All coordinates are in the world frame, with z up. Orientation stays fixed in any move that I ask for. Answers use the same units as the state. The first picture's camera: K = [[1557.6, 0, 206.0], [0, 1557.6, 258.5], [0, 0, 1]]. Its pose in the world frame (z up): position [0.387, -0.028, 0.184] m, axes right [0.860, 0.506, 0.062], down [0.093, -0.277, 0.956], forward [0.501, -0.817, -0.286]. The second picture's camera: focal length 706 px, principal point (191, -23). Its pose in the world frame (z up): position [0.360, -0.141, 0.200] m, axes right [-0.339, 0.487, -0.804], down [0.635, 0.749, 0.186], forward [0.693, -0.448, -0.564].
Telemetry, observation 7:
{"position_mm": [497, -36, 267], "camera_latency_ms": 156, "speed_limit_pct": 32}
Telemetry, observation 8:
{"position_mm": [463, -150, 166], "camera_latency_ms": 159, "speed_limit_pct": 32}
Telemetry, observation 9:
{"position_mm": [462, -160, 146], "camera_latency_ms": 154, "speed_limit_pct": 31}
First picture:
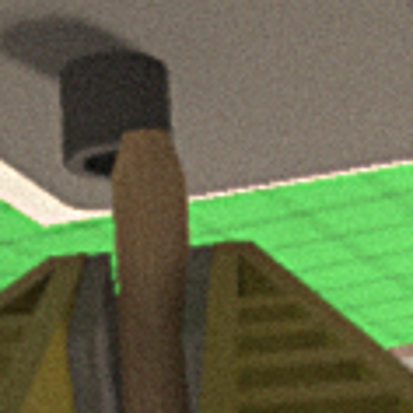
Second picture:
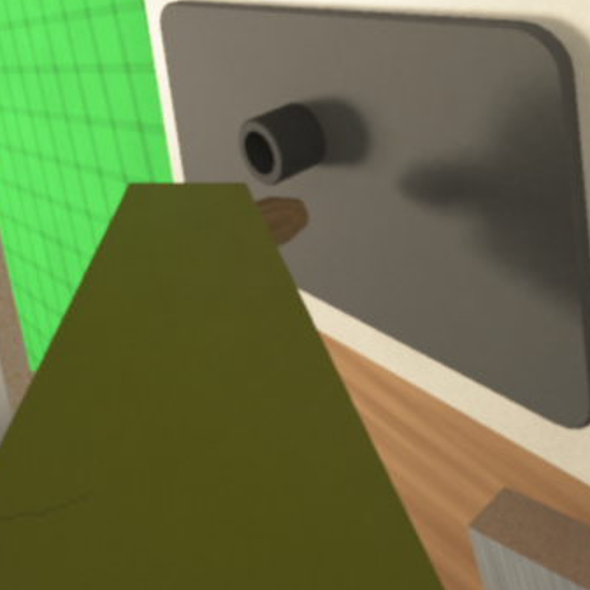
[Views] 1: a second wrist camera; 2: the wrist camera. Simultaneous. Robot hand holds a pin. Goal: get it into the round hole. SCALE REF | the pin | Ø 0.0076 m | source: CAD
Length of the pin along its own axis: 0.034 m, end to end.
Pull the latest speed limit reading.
31%

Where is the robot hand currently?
[462, -160, 146]

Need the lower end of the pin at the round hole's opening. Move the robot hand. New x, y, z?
[465, -173, 144]

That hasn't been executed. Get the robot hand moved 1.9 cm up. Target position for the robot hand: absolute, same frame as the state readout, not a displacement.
[462, -160, 165]

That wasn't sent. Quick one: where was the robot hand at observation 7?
[497, -36, 267]
